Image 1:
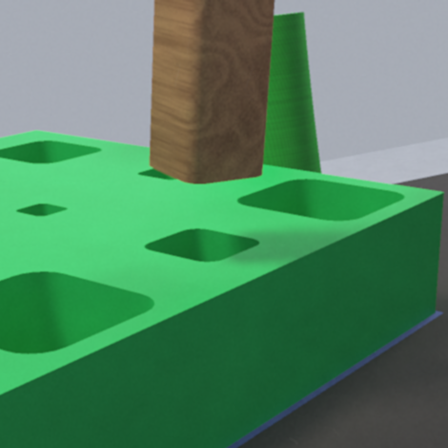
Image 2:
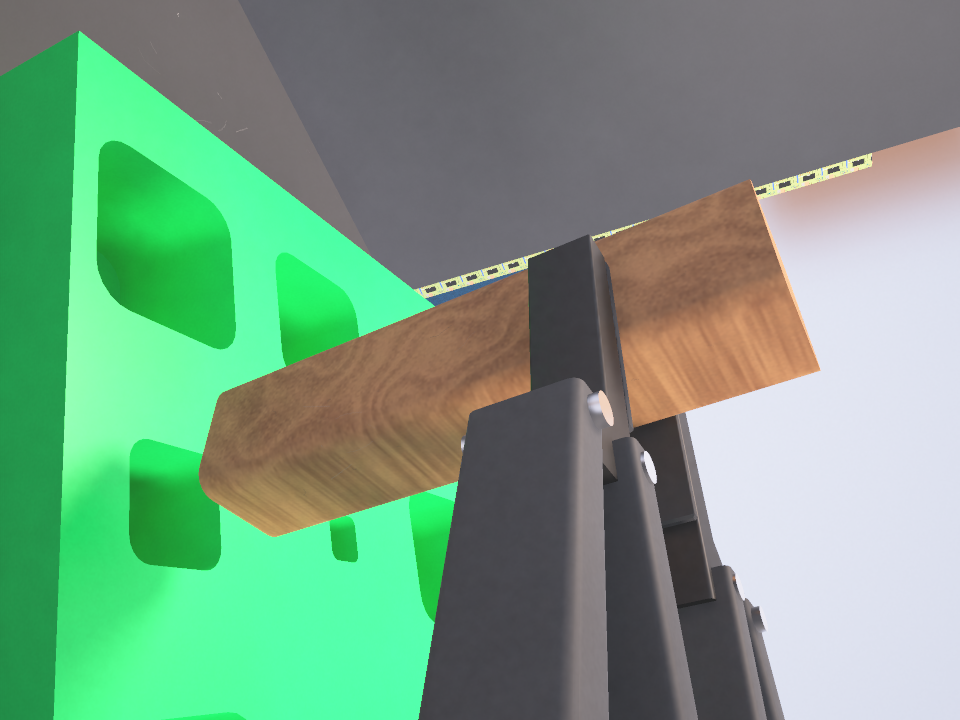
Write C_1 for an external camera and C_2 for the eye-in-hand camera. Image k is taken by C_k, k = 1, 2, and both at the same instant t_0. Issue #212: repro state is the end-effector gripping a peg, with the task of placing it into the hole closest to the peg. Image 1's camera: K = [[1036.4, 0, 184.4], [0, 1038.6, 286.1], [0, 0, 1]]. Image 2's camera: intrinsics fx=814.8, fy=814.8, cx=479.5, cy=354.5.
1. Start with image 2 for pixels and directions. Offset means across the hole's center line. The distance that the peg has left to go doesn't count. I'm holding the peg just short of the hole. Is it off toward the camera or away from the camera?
It's off toward the camera.
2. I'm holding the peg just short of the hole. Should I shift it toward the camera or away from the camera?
I should shift it away from the camera.
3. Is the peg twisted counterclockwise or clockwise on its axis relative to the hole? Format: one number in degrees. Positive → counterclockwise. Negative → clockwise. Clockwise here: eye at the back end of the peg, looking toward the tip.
-19.4
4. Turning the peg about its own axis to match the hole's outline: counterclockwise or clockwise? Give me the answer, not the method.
Counterclockwise
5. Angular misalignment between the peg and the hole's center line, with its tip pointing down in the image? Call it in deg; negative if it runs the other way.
1.2
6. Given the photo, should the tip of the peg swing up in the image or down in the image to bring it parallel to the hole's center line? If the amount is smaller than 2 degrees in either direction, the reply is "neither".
neither
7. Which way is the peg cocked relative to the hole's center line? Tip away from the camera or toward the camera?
Away
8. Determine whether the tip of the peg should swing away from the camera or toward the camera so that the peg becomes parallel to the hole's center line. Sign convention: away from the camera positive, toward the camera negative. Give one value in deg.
-3.6
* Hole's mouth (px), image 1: [202, 244]
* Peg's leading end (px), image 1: [205, 169]
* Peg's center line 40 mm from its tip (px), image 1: [212, 37]
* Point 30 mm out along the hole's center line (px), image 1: [201, 152]
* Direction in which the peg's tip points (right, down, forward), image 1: [-0.04, 0.93, 0.36]
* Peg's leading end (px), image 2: [252, 463]
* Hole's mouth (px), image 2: [177, 505]
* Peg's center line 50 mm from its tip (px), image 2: [436, 398]
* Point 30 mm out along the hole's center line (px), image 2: [278, 473]
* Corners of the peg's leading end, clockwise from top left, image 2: [221, 382], [300, 442], [282, 544], [193, 488]
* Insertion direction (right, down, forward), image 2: [-0.90, 0.30, 0.32]
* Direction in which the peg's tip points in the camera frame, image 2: [-0.87, 0.32, 0.38]
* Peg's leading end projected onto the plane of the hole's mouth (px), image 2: [166, 491]
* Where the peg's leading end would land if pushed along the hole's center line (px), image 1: [205, 248]
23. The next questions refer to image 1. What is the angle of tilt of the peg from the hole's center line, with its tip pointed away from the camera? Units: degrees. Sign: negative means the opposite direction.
2.1
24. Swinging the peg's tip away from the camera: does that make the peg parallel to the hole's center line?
No
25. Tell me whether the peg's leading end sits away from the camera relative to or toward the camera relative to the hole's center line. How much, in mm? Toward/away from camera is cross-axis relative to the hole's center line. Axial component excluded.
Toward, 4.6 mm
